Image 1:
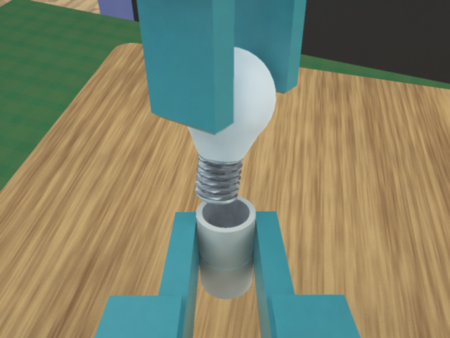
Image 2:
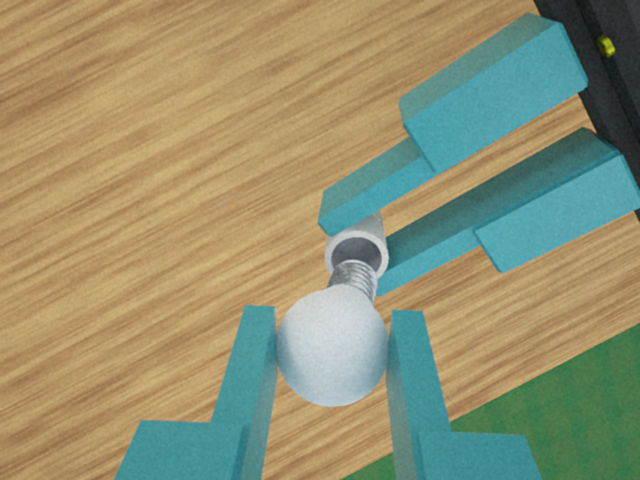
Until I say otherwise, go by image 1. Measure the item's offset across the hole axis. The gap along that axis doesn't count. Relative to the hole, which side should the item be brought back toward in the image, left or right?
Right

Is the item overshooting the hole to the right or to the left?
left

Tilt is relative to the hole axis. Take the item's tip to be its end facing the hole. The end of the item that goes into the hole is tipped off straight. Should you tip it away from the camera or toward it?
away

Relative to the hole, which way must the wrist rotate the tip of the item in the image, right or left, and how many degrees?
Right, 7 degrees

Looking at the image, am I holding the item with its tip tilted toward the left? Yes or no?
Yes

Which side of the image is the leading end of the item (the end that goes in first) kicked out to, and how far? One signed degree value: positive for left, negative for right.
7°

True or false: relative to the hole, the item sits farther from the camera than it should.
True
